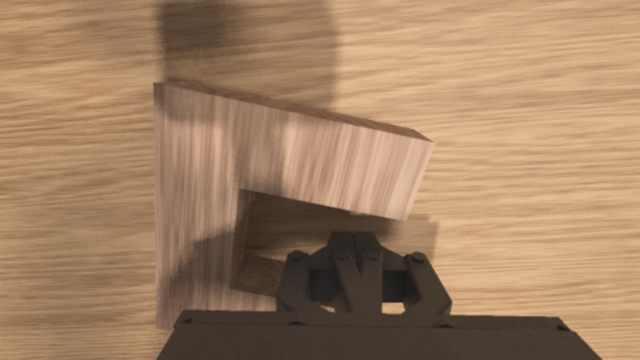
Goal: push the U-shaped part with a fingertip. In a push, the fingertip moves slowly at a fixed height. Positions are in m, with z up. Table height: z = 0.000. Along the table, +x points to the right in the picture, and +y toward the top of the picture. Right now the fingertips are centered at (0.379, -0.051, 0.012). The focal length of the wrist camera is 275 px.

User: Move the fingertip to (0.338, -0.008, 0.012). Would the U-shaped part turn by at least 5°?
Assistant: Yes.

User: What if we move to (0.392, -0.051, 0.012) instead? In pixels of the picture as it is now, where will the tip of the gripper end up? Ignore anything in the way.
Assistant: (382, 246)
